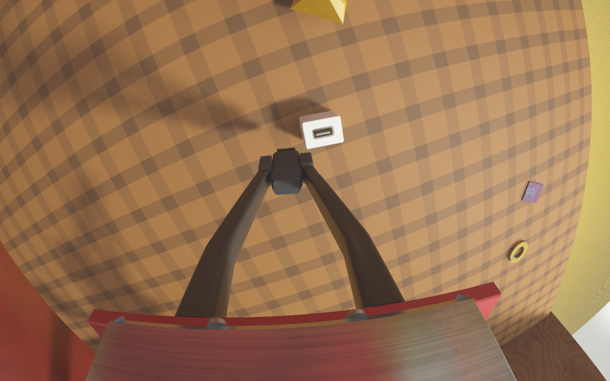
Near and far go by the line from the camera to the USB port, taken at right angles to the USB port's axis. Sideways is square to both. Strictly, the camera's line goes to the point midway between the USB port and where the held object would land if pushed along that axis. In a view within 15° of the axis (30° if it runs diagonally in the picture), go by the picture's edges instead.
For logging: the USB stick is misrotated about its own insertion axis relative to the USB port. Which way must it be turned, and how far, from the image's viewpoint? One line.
counterclockwise 7 degrees
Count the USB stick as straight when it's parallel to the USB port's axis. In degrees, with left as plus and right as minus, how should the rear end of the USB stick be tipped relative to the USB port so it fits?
-4°
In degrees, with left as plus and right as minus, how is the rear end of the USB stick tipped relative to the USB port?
+4°
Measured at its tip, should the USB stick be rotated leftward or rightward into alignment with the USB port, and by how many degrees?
Leftward, 4°
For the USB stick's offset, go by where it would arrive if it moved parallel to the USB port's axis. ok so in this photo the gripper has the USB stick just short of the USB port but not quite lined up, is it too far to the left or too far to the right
too far to the left
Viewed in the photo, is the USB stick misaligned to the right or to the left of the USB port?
Left
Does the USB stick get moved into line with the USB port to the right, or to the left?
right
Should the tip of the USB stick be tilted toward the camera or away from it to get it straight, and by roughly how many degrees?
Away from the camera, 4°
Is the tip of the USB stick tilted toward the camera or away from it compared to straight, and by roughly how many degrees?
Toward the camera, 4°
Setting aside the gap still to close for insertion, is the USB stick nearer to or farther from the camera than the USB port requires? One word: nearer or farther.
farther
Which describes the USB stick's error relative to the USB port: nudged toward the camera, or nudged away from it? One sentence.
It's nudged away from the camera.
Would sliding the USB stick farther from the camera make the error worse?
Yes
